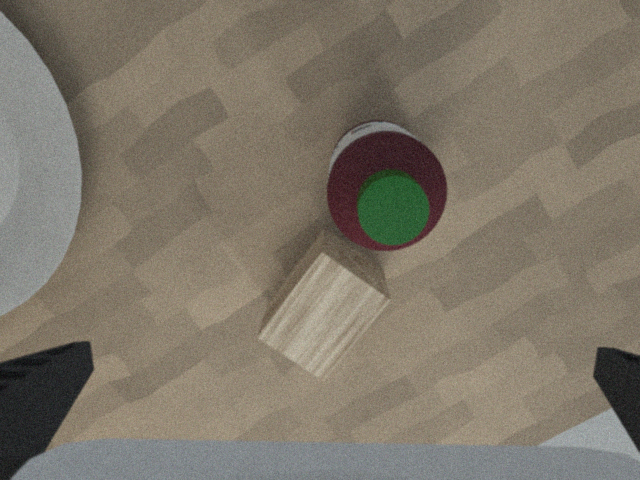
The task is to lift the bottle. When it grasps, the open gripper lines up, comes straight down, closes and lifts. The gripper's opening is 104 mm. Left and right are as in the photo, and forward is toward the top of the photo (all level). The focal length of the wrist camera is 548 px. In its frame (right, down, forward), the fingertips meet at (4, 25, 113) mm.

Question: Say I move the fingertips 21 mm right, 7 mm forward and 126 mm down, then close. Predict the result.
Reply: It's held firmly, and lifts cleanly.

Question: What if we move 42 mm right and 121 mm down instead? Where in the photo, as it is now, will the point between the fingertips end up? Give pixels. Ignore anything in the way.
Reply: (441, 216)

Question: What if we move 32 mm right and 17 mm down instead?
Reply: (474, 325)
